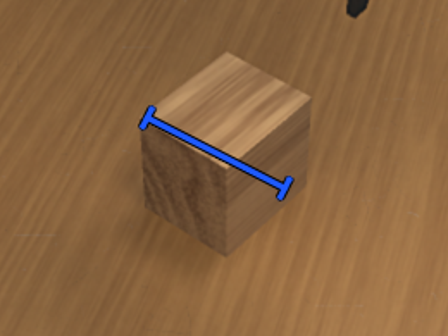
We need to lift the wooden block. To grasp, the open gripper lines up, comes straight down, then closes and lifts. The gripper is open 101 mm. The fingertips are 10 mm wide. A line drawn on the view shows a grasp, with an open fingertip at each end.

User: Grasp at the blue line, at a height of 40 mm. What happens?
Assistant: It's held firmly, and lifts cleanly.
